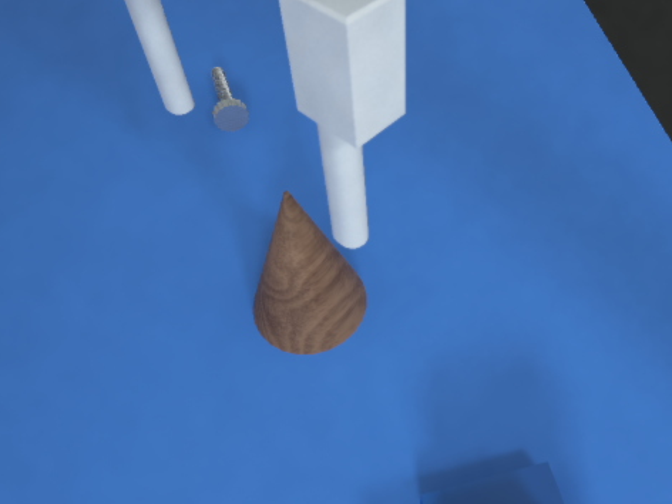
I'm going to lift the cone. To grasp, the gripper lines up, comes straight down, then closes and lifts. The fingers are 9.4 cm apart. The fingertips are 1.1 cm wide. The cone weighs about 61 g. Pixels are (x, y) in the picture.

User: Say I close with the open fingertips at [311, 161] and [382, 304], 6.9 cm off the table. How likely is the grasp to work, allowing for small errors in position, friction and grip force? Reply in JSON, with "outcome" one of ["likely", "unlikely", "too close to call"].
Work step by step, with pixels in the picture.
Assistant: Way in: clear.
Between the pads: nothing. They close 0.7 cm to the side of it.
Answer: {"outcome": "unlikely"}
